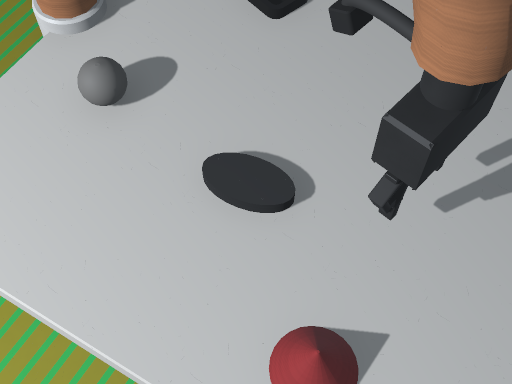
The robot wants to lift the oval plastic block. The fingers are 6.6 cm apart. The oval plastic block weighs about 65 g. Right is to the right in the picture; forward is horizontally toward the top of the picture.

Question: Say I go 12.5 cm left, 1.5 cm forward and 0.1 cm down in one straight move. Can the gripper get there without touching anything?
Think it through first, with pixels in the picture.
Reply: Path of the gripper's tip: (411, 188) to (282, 175)
Height above the table: 4.5 cm to 4.4 cm
Nothing is in the way.
Answer: Yes.
